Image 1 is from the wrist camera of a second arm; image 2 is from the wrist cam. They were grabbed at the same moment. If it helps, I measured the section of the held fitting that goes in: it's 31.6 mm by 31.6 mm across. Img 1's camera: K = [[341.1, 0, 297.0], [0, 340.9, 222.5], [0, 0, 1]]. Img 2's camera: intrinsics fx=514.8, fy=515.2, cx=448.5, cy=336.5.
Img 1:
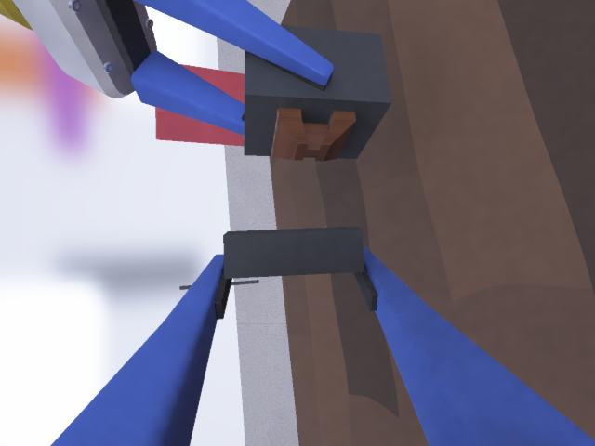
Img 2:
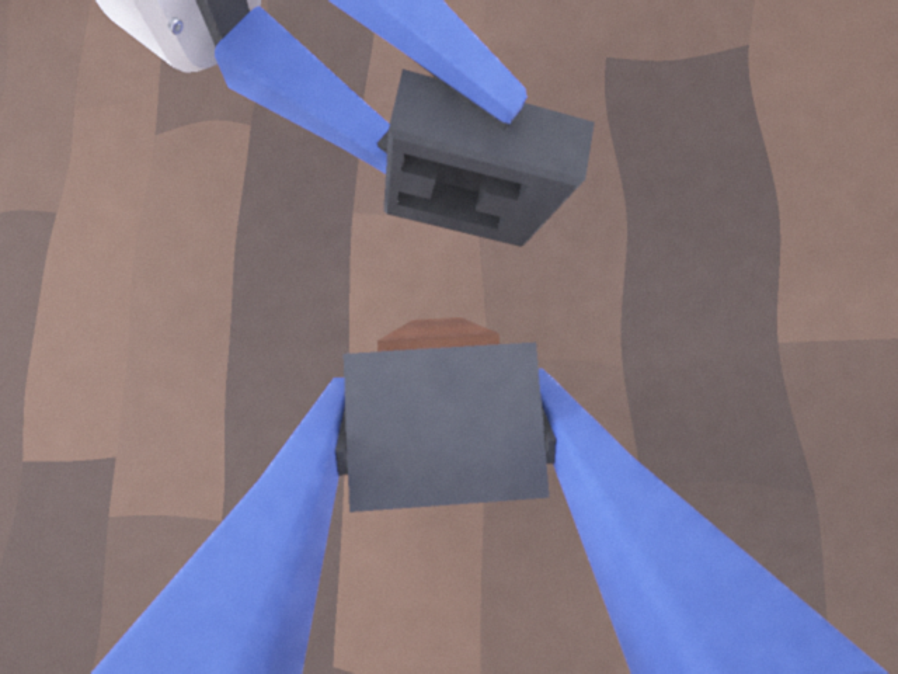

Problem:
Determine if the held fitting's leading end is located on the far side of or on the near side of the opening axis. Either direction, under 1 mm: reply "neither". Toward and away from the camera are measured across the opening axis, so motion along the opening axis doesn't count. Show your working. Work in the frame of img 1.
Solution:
Img 1: leading end at [311, 152], opening at [286, 231]
Img 2: leading end at [436, 322], opening at [456, 196]
Let g be the gap along the axis, d the offset away from img 1's camera, and s the offset to the right in img 1
s ≈ 12.1 mm
In img 1 it looks 33.6 mm out along the axis: 1.0 g - 0.04 d = 33.6
In img 2 it looks 1.6 mm across the axis (right is positive): 0.99 d - 0.14 s = 1.6
Solving: g = 33.7 mm, d = 3.3 mm
Answer: Far side
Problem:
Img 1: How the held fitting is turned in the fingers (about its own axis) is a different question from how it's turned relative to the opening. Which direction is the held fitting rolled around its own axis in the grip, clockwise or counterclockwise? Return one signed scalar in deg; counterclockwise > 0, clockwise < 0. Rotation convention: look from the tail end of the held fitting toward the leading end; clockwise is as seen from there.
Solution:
+1
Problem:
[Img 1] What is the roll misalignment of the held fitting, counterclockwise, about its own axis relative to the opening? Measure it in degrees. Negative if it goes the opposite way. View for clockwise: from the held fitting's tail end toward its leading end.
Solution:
+6
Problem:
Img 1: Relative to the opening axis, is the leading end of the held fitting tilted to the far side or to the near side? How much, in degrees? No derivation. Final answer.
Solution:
15° to the near side
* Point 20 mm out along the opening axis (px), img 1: [284, 184]
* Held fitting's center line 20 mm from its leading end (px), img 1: [308, 114]
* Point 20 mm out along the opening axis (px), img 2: [442, 264]
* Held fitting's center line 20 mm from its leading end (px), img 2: [440, 391]
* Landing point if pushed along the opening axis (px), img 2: [458, 214]
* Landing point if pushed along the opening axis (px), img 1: [315, 230]
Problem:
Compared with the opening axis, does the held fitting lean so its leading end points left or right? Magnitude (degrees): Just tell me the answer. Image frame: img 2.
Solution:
15° left
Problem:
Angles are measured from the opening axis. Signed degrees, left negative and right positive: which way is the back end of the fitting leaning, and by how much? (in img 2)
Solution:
+15°
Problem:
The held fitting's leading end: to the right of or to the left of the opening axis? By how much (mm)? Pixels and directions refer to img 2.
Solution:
1.5 mm right
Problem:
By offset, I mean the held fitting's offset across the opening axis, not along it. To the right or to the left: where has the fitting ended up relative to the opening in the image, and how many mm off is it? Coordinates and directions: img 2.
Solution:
To the right, 1.5 mm
